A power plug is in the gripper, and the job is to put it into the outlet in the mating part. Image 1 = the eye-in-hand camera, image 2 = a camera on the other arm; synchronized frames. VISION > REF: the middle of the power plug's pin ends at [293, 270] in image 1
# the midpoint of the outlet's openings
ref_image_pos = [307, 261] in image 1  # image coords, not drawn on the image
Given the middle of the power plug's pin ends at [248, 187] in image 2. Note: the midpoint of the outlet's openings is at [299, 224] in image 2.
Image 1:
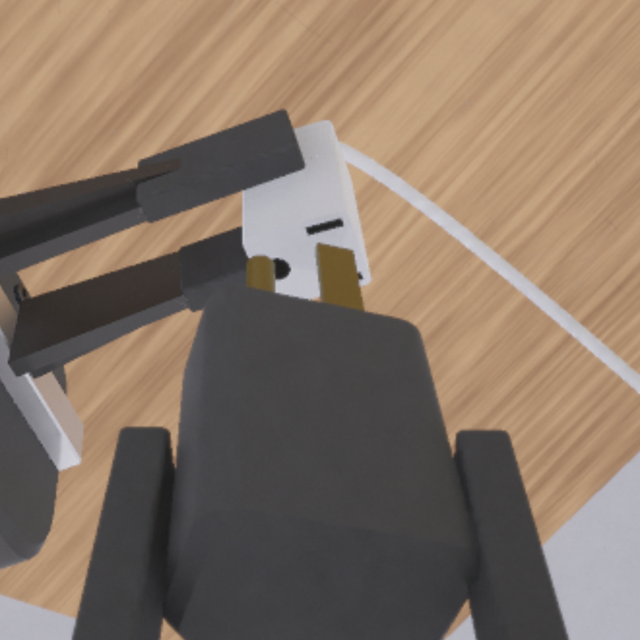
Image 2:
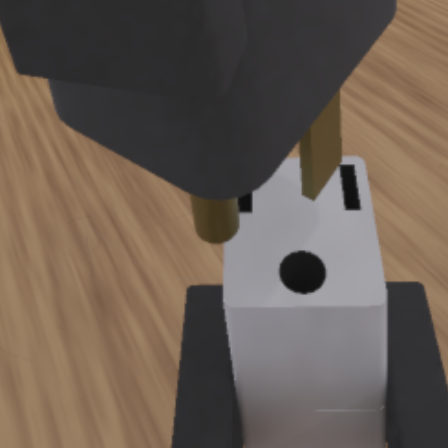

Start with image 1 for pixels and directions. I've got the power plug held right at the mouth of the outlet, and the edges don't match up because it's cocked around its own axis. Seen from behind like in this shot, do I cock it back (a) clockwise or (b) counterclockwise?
b
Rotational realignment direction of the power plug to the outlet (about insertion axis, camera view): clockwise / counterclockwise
counterclockwise
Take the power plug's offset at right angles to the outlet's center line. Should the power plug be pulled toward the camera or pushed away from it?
pushed
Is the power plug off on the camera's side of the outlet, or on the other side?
the camera's side
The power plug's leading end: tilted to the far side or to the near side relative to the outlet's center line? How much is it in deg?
Far side, 0.1°
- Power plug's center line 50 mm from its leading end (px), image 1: [317, 568]
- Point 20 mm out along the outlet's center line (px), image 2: [290, 93]
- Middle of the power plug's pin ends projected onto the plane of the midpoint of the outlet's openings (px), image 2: [253, 236]
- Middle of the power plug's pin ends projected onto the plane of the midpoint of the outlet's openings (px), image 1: [291, 241]
